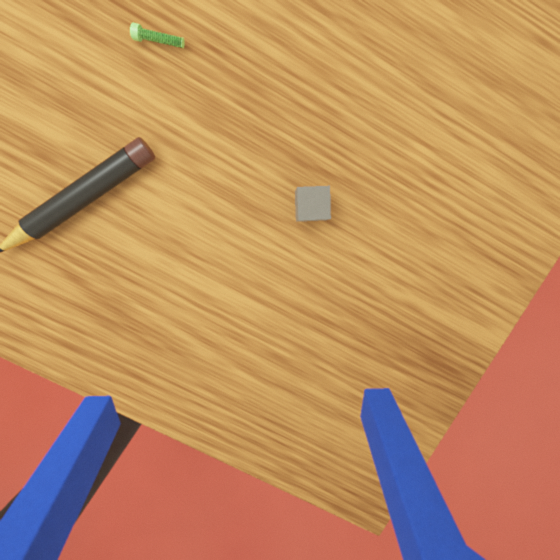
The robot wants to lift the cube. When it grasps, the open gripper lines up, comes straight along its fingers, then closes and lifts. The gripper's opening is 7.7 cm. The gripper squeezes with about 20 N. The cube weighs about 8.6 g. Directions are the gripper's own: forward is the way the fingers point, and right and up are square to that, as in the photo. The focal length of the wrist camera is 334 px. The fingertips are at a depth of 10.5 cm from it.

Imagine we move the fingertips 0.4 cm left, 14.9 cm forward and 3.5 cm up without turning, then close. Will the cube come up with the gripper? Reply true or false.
false

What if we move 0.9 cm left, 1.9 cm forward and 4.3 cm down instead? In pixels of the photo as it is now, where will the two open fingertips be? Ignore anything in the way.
[137, 446] and [319, 440]

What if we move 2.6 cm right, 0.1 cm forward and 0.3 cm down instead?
[201, 414] and [438, 407]

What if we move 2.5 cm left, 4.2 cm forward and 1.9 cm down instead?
[108, 366] and [280, 362]

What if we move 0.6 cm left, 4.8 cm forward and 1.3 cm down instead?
[151, 345] and [319, 342]

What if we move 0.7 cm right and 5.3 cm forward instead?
[178, 315] and [347, 311]

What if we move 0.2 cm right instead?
[124, 409] and [369, 402]

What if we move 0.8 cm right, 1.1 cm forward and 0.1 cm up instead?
[151, 381] and [377, 375]
